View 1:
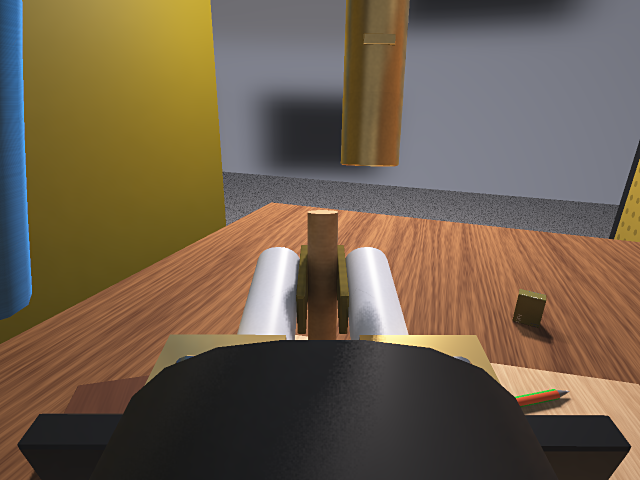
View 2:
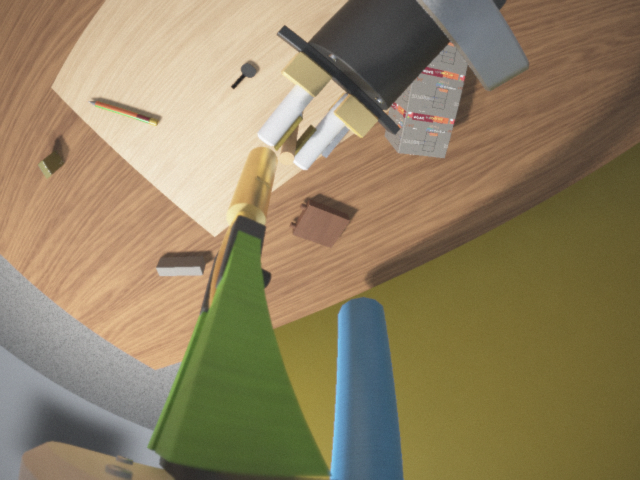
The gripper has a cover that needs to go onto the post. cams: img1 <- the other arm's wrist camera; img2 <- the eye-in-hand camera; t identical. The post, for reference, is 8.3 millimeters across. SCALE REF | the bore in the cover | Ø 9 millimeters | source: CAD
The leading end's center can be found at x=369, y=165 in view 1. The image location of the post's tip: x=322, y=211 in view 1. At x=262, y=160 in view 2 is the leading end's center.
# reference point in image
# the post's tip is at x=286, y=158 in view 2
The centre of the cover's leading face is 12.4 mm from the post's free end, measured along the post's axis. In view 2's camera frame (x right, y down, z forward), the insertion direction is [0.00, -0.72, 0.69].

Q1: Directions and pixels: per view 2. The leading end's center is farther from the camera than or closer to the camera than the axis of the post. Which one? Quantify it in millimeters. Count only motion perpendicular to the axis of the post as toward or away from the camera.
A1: 3.7 mm closer
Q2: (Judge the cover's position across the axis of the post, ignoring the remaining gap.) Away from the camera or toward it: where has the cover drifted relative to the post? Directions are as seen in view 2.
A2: Toward it
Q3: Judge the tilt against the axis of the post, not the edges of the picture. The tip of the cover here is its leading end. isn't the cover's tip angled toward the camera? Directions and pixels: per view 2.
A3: no
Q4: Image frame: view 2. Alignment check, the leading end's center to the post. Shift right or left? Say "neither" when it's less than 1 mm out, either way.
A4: right
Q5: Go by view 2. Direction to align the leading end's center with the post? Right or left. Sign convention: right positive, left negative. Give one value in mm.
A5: 12.1
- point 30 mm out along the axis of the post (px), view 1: x=323, y=94
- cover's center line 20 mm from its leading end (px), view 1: x=373, y=85
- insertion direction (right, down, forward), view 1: [0.00, 0.98, 0.20]
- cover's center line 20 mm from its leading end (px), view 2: x=256, y=181
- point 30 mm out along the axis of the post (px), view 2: x=281, y=192
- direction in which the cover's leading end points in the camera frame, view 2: [-0.01, -0.70, 0.72]
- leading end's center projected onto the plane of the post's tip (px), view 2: x=266, y=148
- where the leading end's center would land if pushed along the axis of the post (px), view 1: x=368, y=211
